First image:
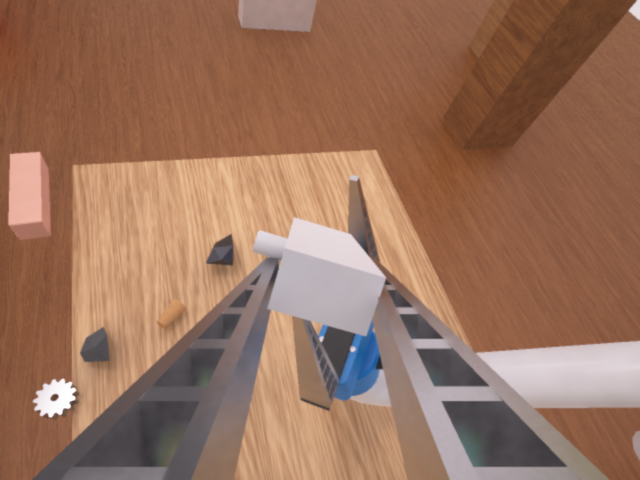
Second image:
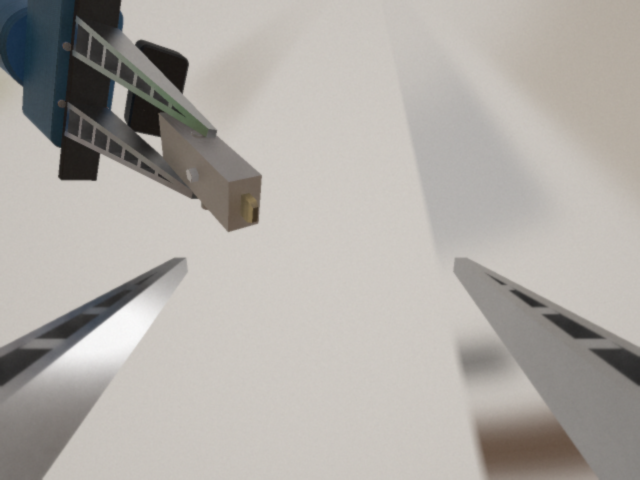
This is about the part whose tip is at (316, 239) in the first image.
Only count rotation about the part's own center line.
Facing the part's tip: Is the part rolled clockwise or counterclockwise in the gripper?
counterclockwise
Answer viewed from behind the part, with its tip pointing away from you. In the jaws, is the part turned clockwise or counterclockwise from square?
clockwise
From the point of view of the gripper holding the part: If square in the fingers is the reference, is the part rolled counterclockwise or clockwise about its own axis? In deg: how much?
17° clockwise
